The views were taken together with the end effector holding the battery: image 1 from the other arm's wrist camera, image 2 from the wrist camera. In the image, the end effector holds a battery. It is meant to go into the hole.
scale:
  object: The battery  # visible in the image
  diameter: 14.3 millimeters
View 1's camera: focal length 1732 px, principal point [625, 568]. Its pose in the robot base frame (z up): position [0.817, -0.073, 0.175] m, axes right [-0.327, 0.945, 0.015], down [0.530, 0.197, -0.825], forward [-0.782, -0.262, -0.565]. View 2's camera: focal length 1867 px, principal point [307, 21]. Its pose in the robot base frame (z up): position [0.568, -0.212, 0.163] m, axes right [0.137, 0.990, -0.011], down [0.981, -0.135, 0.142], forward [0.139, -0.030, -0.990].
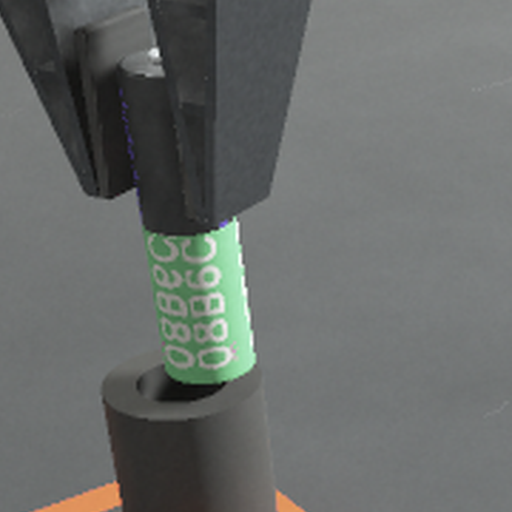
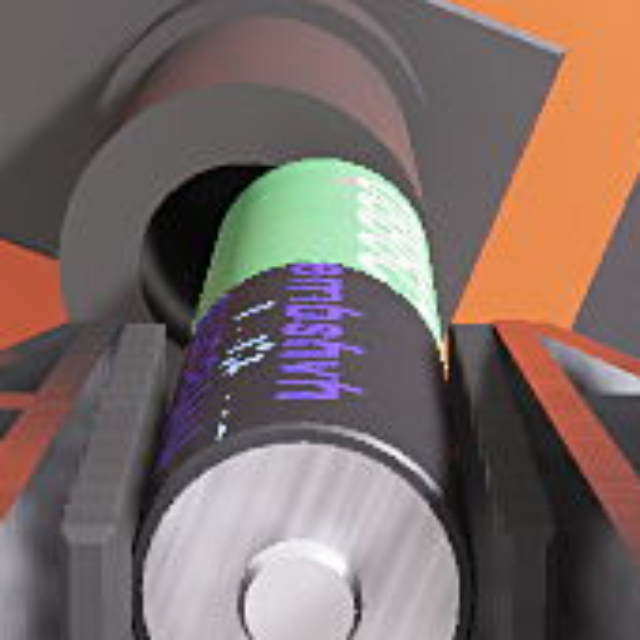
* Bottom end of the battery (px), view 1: [210, 365]
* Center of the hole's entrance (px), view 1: [182, 381]
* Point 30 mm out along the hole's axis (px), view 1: [156, 209]
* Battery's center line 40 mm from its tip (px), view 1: [175, 127]
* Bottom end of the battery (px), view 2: [321, 262]
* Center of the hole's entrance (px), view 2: [245, 267]
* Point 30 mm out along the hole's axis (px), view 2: [220, 421]
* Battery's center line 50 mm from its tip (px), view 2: [300, 595]
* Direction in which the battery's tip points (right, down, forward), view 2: [0.02, -0.14, 0.99]
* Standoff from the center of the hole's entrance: 3.6 mm
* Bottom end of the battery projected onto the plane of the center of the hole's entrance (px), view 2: [321, 248]
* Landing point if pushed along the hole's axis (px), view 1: [213, 385]

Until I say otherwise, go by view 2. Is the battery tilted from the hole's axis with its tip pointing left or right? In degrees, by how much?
Right, 1°
